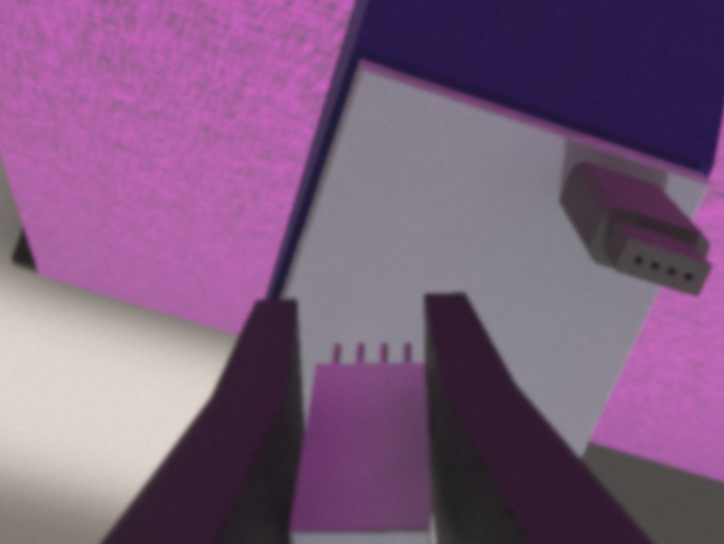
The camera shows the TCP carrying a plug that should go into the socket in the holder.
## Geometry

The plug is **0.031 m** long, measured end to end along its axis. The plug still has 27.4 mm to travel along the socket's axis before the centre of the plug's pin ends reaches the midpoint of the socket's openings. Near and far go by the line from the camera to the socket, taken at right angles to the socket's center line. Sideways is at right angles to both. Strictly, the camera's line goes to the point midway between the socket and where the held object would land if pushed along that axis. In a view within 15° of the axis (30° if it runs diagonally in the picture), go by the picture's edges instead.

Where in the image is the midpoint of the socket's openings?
x=664, y=268
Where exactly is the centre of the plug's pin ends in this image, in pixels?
x=372, y=346
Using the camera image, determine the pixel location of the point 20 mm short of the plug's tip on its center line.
x=366, y=459
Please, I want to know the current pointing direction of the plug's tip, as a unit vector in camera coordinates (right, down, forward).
[0.01, -0.37, 0.93]
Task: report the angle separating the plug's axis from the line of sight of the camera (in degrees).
30.1
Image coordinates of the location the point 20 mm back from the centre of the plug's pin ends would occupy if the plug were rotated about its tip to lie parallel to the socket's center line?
x=375, y=451
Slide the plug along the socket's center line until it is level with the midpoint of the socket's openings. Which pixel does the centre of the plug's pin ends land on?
x=369, y=251
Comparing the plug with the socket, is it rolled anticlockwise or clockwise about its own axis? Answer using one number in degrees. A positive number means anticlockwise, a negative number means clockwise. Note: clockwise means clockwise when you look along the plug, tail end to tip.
+20.3
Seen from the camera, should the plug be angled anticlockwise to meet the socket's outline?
No
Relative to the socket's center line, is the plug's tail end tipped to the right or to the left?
Left
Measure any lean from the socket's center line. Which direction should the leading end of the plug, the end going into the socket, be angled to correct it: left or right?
left
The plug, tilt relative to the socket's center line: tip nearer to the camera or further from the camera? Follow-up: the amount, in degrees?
1.3 degrees nearer
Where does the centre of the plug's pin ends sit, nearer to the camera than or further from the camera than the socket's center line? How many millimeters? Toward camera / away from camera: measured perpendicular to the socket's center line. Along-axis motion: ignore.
18 mm nearer
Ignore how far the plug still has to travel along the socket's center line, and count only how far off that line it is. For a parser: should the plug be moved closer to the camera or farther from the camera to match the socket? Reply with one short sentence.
It should be moved farther from the camera.
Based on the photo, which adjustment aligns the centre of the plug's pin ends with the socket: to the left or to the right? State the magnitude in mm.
36 mm right
